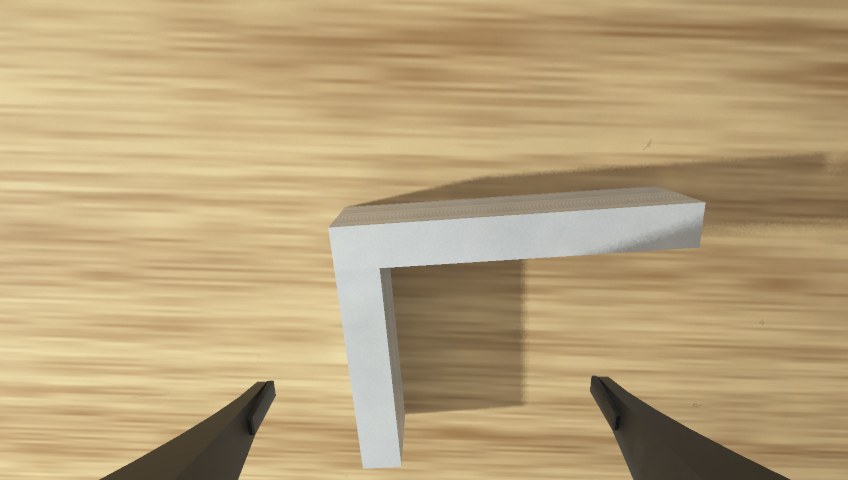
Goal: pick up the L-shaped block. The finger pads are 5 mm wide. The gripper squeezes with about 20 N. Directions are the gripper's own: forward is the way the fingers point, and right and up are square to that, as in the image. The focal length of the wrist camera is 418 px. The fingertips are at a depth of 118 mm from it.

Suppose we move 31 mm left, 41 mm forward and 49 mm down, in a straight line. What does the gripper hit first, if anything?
Nothing
